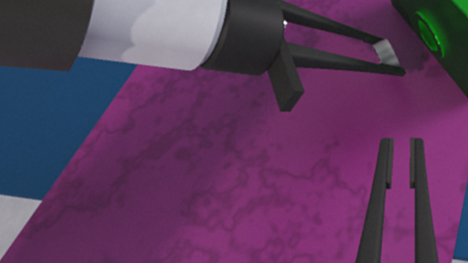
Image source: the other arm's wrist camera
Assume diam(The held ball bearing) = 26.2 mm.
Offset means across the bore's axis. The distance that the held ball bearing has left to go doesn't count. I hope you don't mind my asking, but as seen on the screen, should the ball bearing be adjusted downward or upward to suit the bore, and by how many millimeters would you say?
Downward, 1 mm

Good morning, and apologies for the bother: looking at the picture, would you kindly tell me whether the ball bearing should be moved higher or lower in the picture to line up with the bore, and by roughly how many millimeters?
Lower, by 1 mm

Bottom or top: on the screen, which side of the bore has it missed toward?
top

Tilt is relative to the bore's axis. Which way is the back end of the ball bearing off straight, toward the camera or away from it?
Away from the camera, by 4°.

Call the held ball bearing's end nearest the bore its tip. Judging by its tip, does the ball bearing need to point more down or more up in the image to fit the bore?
up

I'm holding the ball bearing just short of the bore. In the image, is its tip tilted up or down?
Down
